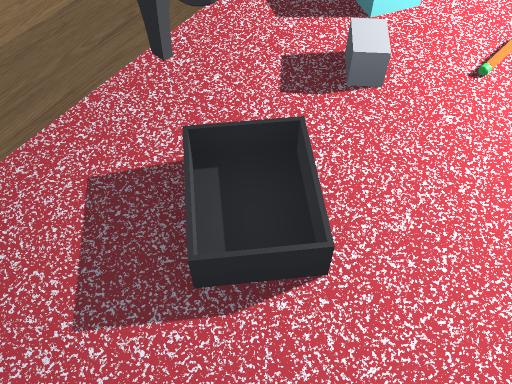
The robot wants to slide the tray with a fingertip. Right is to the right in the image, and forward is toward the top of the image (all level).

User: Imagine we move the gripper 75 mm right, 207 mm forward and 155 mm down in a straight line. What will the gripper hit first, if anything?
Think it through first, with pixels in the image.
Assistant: Path of the gripper's tip: (162, 55) to (291, 44)
Height above the table: 179 mm to 24 mm
Nothing is in the way.
Answer: Nothing
